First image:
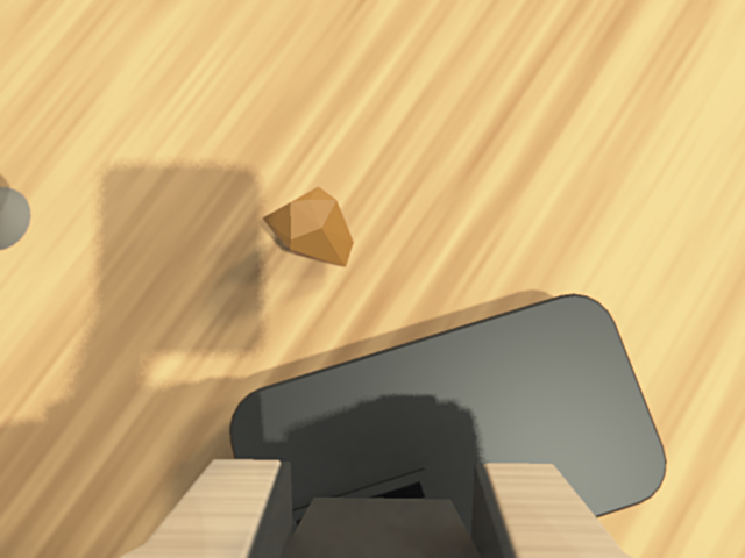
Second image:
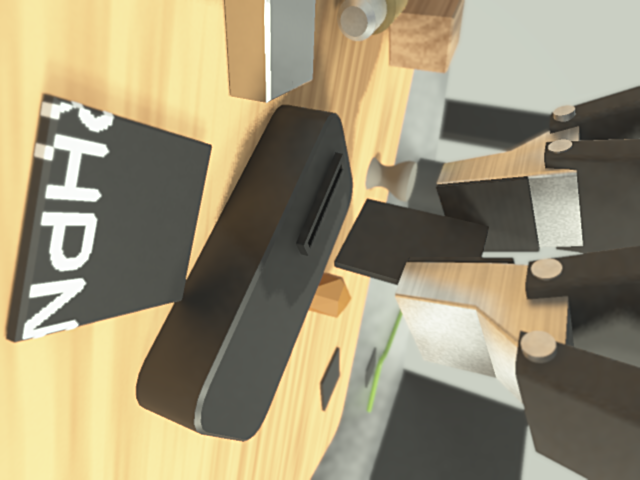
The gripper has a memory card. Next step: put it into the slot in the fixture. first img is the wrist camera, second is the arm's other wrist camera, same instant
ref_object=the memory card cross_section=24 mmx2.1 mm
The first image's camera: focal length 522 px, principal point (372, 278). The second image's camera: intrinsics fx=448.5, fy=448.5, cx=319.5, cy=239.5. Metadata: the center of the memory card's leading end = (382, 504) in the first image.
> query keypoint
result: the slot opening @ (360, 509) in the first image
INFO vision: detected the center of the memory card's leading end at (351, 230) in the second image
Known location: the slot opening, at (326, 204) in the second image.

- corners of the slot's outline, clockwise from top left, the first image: (295, 521), (420, 481), (424, 497), (299, 537)
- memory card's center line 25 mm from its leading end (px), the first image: (381, 552)
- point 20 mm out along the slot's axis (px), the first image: (354, 544)
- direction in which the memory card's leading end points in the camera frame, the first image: [0.02, 0.18, 0.98]
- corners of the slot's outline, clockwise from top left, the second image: (341, 162), (343, 169), (310, 247), (308, 242)
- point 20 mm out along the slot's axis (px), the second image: (401, 222)
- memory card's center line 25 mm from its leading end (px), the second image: (450, 256)
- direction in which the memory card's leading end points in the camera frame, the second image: [-0.92, -0.25, 0.30]
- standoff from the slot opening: 8.3 mm
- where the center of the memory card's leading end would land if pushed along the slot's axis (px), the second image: (321, 222)
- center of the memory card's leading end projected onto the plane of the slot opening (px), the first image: (382, 493)

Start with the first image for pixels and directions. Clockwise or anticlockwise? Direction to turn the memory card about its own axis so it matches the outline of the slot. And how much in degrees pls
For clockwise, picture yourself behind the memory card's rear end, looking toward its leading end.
anticlockwise, 17 deg

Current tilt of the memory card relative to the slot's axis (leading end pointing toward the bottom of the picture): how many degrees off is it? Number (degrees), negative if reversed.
0

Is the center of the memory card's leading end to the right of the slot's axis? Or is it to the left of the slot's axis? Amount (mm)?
right, 4.2 mm

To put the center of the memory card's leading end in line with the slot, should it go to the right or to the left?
left

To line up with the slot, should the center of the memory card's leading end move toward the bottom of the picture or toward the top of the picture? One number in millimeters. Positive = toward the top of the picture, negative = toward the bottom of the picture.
-2.9

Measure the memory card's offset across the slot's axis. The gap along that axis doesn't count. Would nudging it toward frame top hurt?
Yes
